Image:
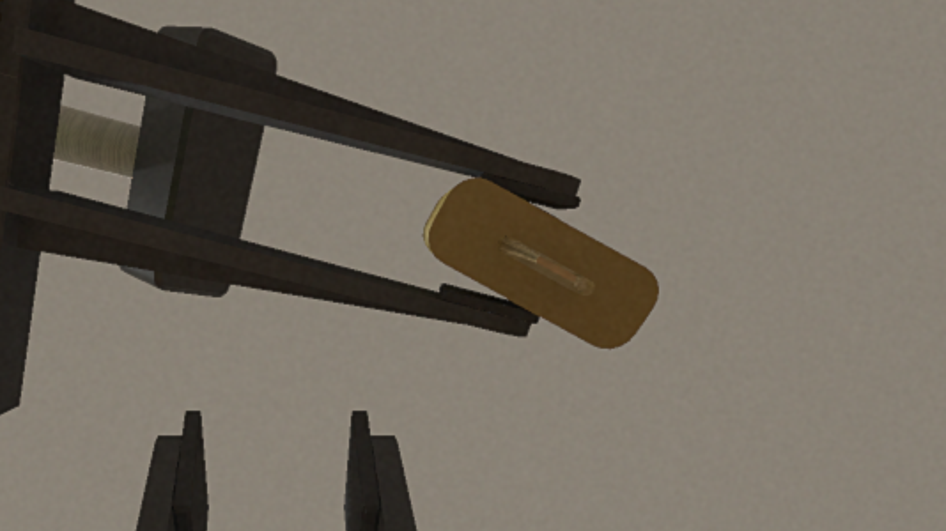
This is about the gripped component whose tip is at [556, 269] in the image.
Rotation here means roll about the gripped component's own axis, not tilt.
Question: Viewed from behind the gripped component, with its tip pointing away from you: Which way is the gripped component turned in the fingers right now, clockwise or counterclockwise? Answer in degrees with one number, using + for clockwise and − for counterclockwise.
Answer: -13.6
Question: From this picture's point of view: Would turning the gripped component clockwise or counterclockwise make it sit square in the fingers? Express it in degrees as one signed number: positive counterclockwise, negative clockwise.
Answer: 13.6
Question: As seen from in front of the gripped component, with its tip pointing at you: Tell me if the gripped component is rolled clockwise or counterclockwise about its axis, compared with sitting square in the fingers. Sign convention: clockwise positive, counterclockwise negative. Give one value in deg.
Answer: 13.6
